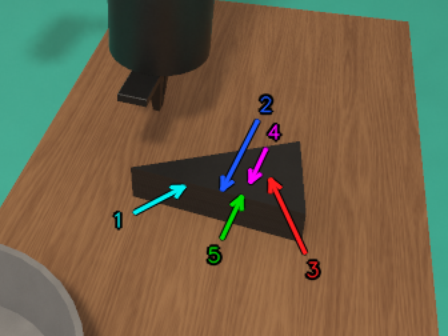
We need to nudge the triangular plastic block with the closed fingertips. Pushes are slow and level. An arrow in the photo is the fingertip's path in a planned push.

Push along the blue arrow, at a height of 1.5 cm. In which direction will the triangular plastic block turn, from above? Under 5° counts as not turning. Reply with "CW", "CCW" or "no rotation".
CCW
